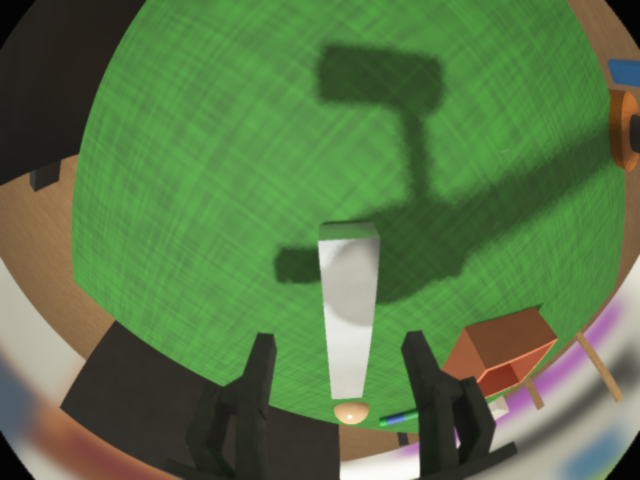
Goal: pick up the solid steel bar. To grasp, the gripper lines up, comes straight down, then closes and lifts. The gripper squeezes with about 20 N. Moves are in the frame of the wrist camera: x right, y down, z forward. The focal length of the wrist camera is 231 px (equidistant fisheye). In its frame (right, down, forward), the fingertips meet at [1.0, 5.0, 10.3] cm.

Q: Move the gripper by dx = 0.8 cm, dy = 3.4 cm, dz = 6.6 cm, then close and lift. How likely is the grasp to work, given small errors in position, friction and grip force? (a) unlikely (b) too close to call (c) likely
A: c

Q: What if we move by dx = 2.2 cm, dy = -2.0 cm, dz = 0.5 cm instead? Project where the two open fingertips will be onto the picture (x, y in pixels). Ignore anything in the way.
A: [320, 301] and [440, 297]

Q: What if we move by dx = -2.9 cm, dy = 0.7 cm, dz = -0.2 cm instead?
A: [221, 352] and [346, 359]
